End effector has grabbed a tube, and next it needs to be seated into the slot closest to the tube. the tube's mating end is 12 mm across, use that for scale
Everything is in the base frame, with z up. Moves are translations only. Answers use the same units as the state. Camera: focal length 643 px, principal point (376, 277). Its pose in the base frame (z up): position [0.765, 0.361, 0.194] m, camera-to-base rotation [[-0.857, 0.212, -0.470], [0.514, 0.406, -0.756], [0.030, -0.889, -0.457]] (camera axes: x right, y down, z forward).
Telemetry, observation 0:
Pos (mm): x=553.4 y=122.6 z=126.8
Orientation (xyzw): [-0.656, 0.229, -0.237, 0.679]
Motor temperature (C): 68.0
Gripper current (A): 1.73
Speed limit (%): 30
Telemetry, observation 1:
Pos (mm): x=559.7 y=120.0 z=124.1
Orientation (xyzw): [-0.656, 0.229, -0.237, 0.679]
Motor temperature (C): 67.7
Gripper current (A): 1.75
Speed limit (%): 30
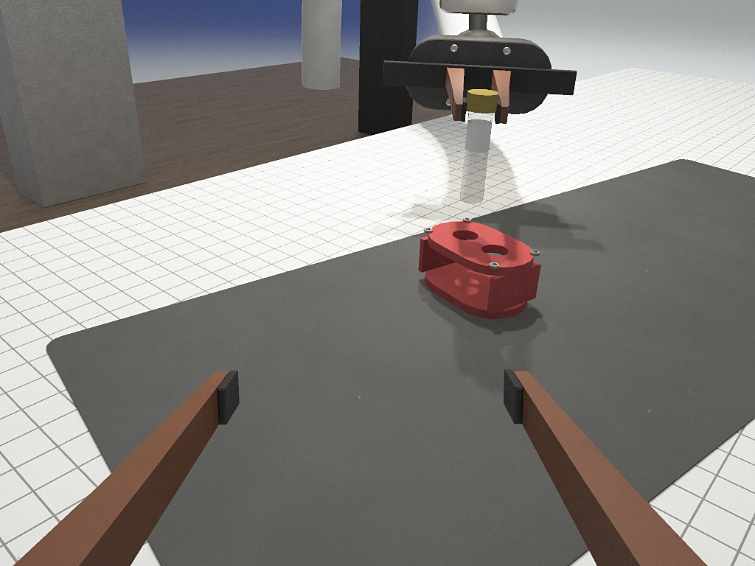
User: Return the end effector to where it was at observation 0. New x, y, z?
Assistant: x=553.4 y=122.6 z=126.8
